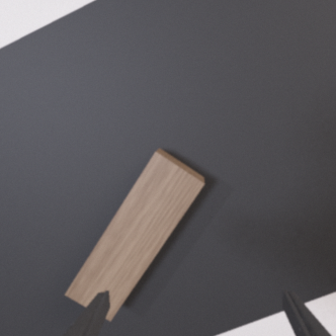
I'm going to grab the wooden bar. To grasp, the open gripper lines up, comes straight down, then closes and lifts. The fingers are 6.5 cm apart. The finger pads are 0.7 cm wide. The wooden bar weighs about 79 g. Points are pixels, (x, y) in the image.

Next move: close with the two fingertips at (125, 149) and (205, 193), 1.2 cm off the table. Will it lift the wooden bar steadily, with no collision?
Yes.
